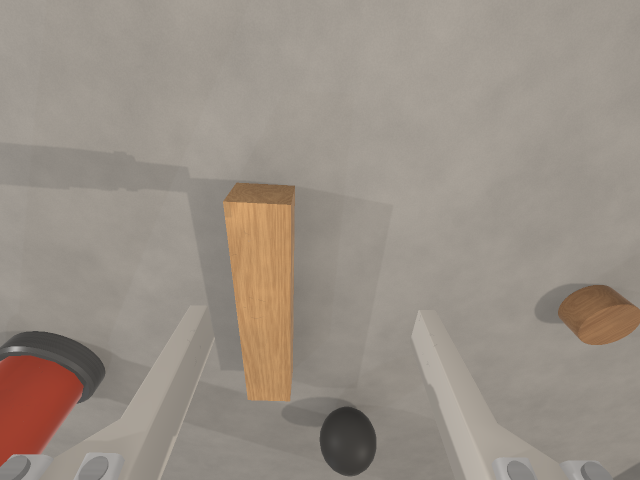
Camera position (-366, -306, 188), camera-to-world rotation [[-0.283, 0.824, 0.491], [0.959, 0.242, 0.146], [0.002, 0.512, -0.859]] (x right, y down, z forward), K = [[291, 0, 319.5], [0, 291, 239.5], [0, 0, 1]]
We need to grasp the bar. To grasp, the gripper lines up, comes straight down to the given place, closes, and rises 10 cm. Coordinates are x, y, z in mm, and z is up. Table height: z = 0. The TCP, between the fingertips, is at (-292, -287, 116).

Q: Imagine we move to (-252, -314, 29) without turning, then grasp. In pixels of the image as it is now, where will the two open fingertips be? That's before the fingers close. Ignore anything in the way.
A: (205, 254) and (312, 257)

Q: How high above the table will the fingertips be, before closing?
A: 29 mm

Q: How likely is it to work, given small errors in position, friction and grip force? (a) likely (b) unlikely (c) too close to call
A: a
